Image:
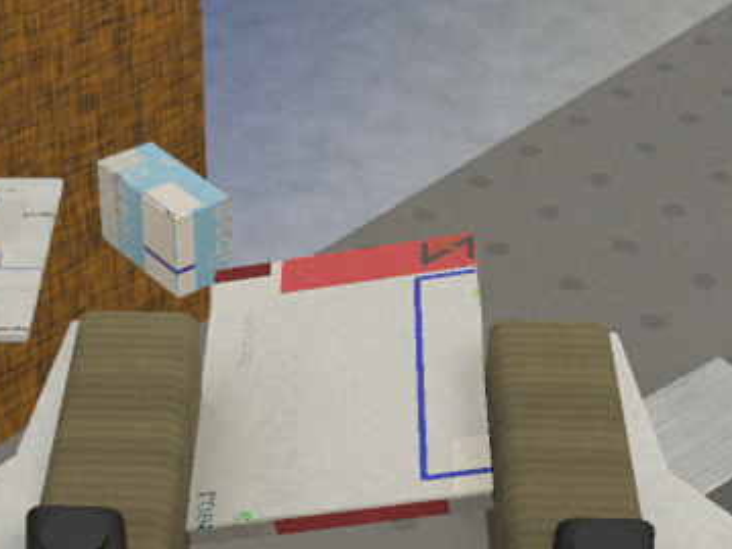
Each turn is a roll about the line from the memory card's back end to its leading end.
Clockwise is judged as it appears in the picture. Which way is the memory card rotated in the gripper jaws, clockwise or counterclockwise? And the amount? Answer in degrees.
Counterclockwise, 12°
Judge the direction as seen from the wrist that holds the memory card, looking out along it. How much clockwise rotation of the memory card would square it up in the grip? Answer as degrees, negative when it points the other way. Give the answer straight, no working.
12
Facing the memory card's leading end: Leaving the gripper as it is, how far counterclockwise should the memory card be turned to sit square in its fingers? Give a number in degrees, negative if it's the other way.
12
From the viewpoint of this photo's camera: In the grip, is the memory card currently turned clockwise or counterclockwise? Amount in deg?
Counterclockwise, 12°
